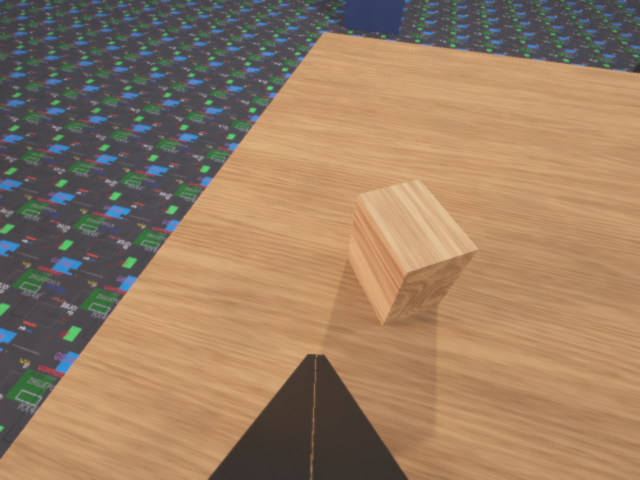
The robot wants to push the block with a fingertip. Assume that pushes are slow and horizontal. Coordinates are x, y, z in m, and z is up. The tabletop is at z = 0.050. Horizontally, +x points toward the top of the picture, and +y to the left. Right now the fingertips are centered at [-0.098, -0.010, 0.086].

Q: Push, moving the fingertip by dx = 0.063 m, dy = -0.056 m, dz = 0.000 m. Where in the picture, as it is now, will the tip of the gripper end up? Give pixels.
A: [412, 250]

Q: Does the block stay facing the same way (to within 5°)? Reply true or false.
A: false
